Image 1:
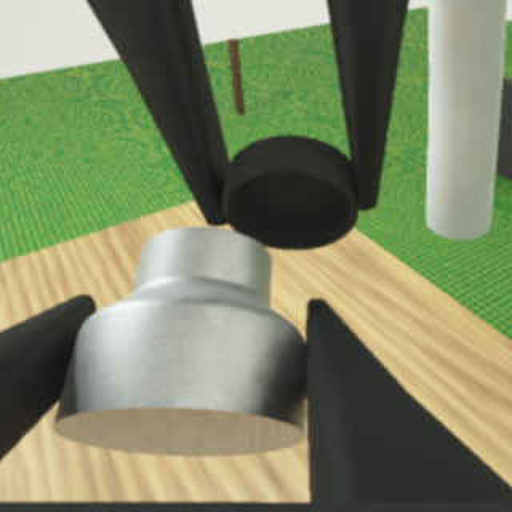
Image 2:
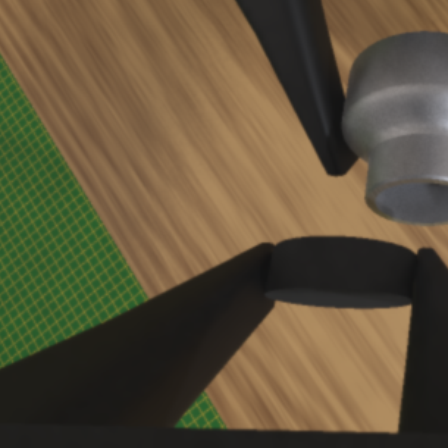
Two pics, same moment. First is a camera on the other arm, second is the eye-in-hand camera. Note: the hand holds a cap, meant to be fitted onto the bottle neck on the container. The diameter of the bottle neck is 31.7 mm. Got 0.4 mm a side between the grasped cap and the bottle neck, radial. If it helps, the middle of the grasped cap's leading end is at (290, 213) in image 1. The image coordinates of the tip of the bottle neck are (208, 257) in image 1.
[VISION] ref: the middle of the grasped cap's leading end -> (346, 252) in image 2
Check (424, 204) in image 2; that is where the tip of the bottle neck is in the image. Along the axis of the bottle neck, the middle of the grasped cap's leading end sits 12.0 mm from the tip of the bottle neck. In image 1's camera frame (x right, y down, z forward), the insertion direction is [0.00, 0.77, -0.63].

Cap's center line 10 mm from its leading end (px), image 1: (292, 183)
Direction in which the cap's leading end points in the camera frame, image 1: [-0.03, 0.71, -0.71]
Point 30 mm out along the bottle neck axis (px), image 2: (420, 328)
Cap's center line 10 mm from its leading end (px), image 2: (341, 294)
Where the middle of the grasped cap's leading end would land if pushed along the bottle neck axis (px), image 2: (352, 208)
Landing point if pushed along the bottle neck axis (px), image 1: (288, 256)
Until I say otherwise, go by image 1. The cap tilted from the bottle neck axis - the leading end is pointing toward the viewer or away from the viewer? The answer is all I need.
Toward
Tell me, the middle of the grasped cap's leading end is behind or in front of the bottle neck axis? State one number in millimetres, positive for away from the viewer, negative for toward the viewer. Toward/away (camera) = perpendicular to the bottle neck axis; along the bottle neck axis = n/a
-3.2
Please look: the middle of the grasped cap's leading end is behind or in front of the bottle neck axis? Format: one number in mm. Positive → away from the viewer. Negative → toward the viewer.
-3.2
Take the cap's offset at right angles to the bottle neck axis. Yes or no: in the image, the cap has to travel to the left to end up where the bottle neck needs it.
Yes
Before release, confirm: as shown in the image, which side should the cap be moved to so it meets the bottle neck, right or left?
Left
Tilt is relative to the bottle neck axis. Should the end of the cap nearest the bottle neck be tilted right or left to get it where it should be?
right
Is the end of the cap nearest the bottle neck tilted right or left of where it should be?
left
